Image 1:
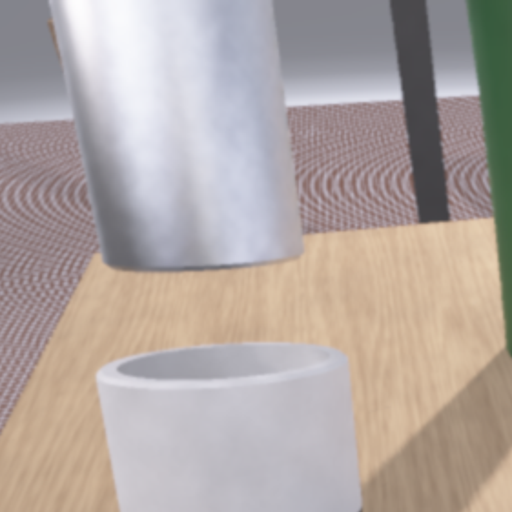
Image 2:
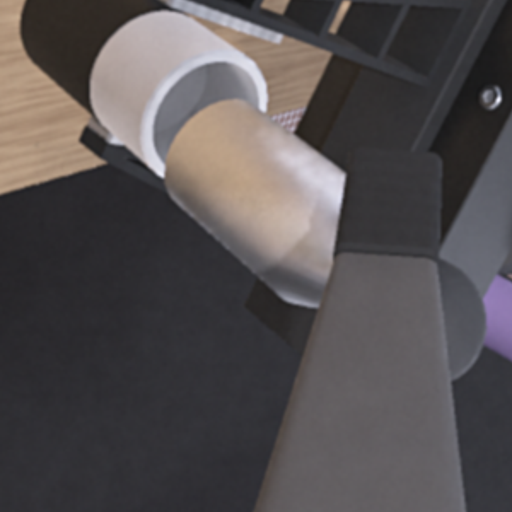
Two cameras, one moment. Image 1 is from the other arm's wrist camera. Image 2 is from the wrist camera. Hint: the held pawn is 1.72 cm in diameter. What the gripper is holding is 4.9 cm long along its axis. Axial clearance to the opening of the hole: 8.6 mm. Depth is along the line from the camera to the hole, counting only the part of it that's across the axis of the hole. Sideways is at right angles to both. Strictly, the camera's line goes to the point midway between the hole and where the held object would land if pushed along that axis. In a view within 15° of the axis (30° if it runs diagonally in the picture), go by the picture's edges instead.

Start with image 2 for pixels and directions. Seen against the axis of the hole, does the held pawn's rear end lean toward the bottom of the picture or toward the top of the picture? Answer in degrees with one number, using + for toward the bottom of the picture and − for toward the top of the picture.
0

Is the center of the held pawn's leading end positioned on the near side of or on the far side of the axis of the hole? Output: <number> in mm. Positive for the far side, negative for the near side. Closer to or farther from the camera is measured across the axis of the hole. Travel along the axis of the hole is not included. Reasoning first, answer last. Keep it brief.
Image 2: leading end at (216, 154), hole at (207, 119)
Image 1: leading end at (208, 261), hole at (227, 360)
Let g be the gap along the axis, d the offset away from image 2's camera, and s the offset downward in image 2
s ≈ 3.1 mm
In image 2 it looks 3.9 mm out along the axis: 0.68 g + 0.73 d - 0.01 s = 3.9
In image 1 it looks 9.2 mm out along the axis: 0.99 g - 0.12 d + 0.11 s = 9.2
Solving: g = 8.6 mm, d = -2.7 mm
So: -2.7

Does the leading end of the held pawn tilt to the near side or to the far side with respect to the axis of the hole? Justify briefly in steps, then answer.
If it were straight, the held pawn would be seen about 44° from end-on
It's seen about 46° from end-on
Its rear end leans 46 - 44 = 2° to the far side, so its leading end points to the near side
So: Near side

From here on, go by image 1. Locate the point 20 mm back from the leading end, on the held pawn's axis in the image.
(168, 23)

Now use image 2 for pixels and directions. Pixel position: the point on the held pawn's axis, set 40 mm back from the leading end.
(411, 314)

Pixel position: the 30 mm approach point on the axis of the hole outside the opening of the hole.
(335, 219)

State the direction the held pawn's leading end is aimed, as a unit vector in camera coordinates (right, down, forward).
[-0.66, -0.50, 0.55]

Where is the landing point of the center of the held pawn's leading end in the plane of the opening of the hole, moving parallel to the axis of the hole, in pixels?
(183, 127)

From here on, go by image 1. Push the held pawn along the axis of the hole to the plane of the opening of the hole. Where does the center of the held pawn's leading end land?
(221, 353)

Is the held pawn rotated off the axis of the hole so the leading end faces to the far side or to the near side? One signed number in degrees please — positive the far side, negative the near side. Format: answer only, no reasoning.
1

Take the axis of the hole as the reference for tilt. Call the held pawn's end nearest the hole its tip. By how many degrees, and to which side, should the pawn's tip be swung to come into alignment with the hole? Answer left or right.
2 degrees, left

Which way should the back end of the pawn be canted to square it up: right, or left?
It should be canted right.
